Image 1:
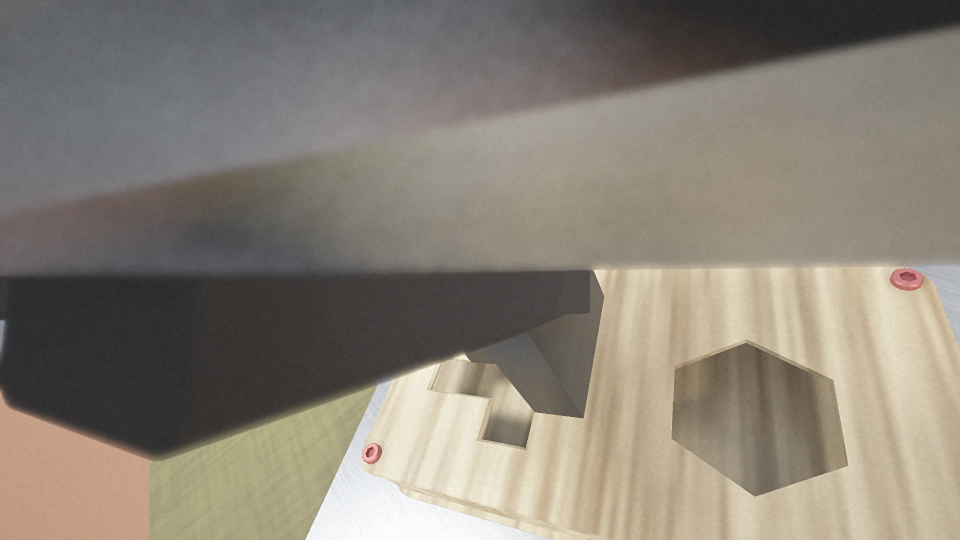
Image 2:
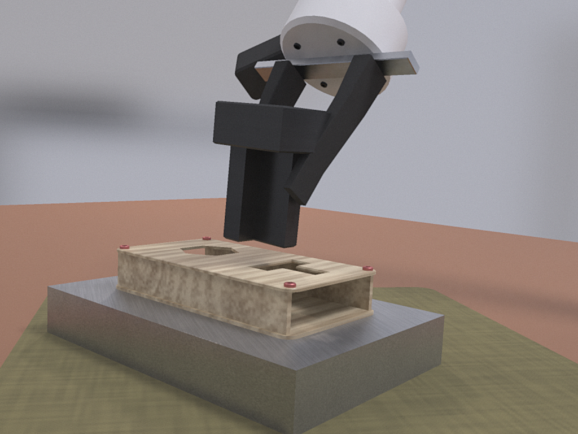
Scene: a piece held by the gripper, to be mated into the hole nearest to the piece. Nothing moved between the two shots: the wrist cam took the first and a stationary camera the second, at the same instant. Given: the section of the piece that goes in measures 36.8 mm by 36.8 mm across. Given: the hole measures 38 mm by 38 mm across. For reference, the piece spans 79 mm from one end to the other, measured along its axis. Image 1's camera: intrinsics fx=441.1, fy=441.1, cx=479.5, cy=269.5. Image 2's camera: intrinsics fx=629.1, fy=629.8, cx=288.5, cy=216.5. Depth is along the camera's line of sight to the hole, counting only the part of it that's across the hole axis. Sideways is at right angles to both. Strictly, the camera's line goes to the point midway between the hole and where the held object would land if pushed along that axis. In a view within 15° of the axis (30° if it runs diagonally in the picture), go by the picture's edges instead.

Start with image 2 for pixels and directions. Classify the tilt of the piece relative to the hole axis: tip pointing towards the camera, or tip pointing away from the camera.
Away
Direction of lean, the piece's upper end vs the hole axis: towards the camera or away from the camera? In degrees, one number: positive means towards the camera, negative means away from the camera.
2
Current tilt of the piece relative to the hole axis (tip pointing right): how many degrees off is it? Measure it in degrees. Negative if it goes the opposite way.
-3
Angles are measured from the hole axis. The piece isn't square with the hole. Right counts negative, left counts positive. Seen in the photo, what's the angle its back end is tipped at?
-3°
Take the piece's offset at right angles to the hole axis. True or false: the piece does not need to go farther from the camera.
True
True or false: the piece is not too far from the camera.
False
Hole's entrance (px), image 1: (484, 377)
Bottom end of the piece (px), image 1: (532, 351)
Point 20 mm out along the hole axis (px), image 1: (459, 345)
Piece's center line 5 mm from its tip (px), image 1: (526, 342)
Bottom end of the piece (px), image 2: (266, 241)
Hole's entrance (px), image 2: (295, 267)
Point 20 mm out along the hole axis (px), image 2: (297, 233)
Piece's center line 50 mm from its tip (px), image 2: (274, 157)
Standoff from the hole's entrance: 13.0 mm
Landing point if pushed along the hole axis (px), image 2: (265, 263)
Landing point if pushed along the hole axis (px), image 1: (545, 373)
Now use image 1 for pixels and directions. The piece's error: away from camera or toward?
Toward the camera.
